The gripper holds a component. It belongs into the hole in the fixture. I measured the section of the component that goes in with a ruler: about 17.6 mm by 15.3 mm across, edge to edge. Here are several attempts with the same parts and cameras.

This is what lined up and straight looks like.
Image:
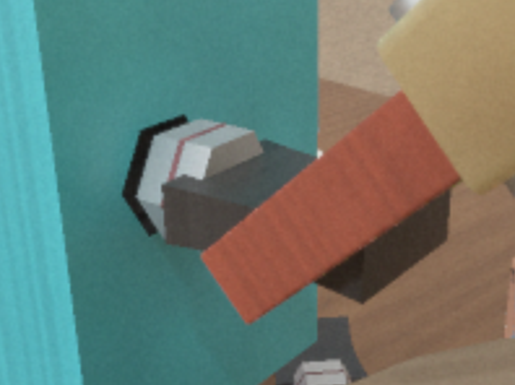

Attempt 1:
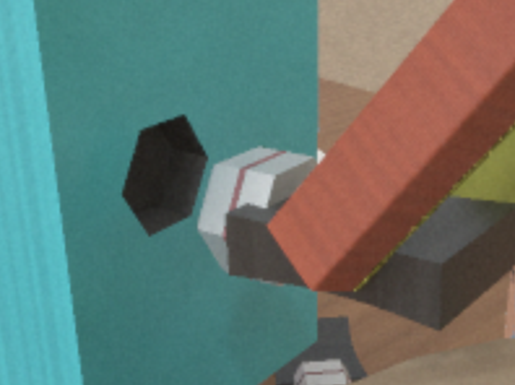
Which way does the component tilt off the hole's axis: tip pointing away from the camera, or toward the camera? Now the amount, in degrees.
1° away
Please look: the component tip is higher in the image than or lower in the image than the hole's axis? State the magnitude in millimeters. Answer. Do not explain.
1.9 mm lower
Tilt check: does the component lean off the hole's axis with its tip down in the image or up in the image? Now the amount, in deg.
2° down
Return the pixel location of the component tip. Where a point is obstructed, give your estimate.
(237, 208)
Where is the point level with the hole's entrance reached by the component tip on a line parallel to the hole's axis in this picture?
(168, 189)
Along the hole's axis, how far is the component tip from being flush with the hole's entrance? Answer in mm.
12.2 mm

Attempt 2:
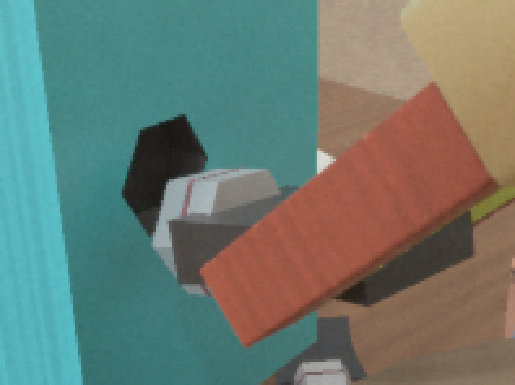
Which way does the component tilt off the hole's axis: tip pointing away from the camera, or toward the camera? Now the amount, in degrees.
11° away
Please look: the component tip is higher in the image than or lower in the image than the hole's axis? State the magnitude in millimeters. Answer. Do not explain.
6.1 mm lower
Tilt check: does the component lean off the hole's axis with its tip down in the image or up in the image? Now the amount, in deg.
9° down
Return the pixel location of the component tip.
(199, 230)
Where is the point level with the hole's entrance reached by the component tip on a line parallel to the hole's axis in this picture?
(152, 216)
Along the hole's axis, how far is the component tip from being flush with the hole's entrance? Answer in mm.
8.5 mm

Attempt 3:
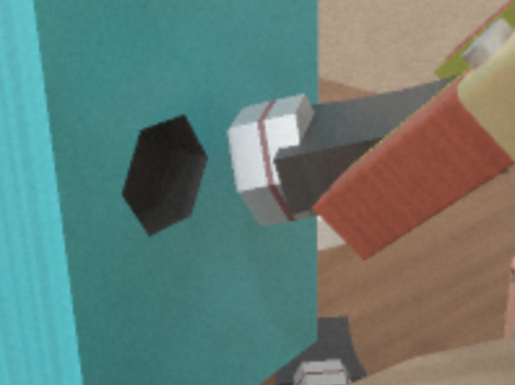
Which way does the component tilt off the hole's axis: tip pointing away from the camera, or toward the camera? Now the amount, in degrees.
15° toward
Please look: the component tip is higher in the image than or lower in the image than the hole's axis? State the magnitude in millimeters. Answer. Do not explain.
4.0 mm higher
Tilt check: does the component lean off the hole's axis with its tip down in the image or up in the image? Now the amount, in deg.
25° down
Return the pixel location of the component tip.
(249, 167)
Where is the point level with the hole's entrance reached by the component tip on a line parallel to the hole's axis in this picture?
(210, 157)
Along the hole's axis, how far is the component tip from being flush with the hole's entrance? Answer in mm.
7.2 mm

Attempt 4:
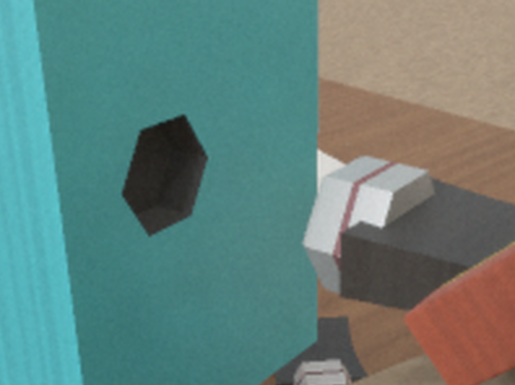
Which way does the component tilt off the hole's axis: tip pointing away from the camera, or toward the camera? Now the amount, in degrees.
0°
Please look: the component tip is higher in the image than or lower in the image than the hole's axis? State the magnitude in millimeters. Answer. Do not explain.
0.0 mm
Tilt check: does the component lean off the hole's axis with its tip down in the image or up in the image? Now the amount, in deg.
0°
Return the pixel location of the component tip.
(340, 221)
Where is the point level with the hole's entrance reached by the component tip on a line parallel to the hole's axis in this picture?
(167, 175)
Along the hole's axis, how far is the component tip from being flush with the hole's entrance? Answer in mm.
28.9 mm

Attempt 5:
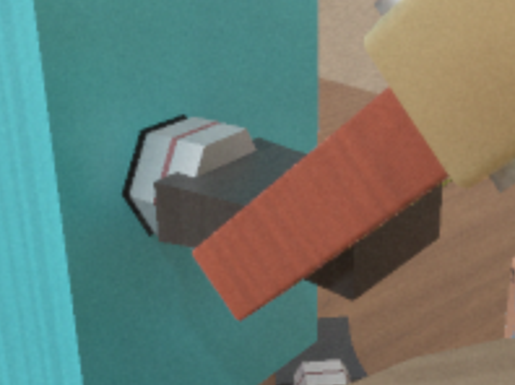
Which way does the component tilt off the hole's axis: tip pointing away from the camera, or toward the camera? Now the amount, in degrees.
0°
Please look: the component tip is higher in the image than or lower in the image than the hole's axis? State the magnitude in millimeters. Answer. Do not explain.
0.0 mm
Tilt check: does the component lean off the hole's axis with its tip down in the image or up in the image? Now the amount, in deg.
0°
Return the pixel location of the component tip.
(171, 176)
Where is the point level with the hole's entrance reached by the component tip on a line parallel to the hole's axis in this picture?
(166, 174)
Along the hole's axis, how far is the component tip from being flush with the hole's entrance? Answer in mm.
0.9 mm

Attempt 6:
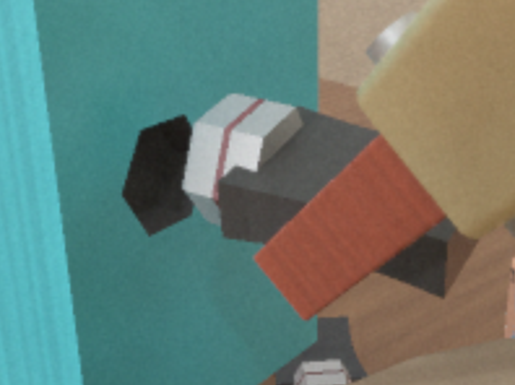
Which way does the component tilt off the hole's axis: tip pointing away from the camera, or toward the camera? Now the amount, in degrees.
9° toward
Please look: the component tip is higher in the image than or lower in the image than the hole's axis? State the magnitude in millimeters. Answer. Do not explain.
4.1 mm higher
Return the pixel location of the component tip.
(216, 157)
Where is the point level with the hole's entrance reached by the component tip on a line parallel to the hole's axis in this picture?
(164, 144)
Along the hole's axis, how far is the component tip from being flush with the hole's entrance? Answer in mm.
9.1 mm

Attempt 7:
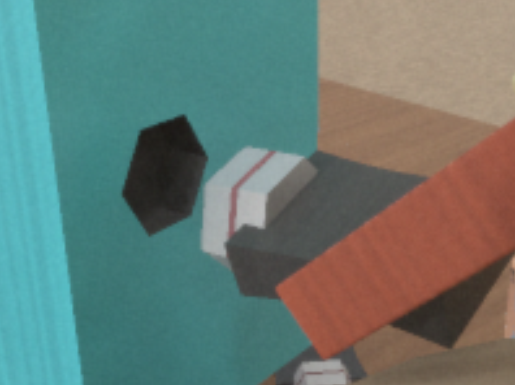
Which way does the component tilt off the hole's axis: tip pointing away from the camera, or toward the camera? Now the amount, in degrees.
1° away
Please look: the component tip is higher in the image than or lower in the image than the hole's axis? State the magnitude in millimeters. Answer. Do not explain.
2.2 mm lower
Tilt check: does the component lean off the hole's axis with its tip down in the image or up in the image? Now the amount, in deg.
3° down
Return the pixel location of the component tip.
(238, 211)
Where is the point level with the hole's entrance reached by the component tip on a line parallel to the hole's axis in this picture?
(164, 191)
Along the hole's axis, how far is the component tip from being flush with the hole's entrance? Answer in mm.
13.0 mm
